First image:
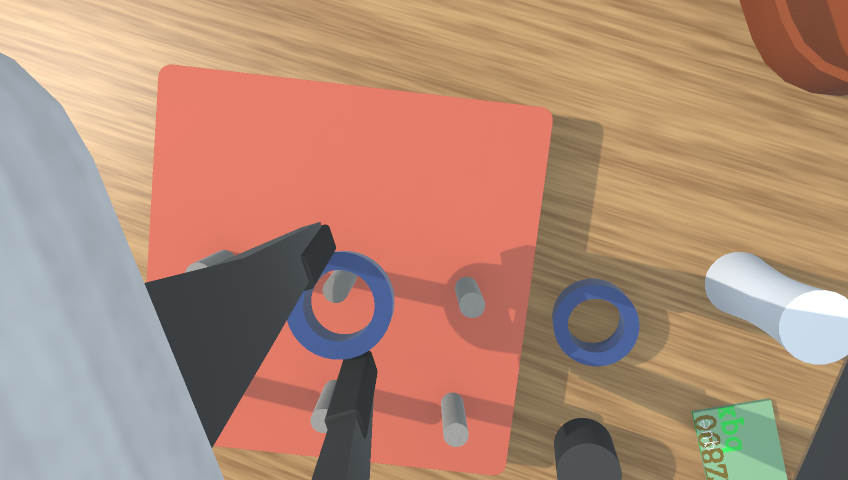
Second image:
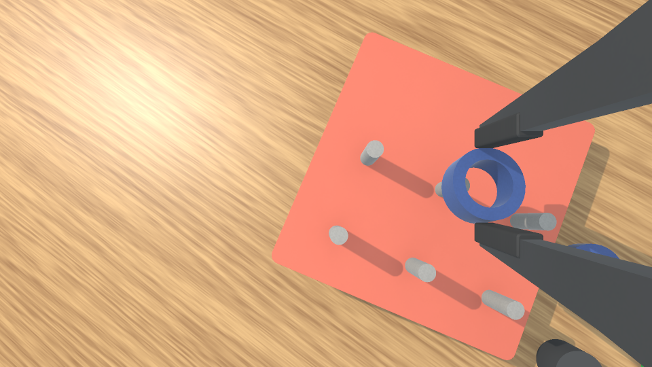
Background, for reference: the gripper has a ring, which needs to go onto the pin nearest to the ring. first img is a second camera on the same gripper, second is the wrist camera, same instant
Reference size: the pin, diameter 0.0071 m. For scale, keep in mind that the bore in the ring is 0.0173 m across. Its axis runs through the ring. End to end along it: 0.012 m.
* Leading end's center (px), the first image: [344, 301]
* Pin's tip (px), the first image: [335, 290]
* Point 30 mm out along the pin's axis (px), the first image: [317, 318]
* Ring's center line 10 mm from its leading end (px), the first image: [339, 305]
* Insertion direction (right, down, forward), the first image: [0.00, -0.13, 0.99]
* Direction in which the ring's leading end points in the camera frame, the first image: [0.00, 0.00, 1.00]
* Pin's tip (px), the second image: [461, 185]
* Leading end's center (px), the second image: [474, 189]
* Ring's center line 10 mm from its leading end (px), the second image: [487, 184]
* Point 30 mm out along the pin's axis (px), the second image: [496, 177]
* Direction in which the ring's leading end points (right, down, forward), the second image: [-0.07, 0.20, 0.98]
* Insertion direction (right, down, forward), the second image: [-0.03, 0.09, 1.00]
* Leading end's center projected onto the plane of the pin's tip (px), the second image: [468, 190]
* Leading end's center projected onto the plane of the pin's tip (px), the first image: [347, 295]

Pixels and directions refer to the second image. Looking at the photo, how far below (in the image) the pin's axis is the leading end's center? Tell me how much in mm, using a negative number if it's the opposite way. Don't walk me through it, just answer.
2.7

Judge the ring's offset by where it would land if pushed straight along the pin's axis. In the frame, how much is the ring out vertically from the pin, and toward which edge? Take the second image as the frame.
2.7 mm, toward the bottom edge

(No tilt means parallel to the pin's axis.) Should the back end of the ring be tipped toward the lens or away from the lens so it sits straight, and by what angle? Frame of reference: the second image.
Toward the lens, 4°

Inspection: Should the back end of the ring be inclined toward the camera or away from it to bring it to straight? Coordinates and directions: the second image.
The back end should be inclined 4° toward the camera.

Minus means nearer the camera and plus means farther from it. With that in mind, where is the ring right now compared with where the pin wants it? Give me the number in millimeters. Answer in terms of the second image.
+2.2 mm

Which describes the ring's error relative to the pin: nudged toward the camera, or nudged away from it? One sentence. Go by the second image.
It's nudged away from the camera.

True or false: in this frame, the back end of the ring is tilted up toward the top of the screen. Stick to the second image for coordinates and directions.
True

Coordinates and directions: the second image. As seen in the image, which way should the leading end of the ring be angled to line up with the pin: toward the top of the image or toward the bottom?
top
